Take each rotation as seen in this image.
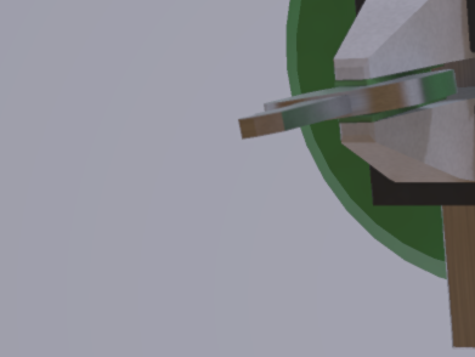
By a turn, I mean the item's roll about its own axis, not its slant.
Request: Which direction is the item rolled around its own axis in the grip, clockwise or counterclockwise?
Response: Counterclockwise
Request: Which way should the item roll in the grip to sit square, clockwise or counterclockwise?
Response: Clockwise
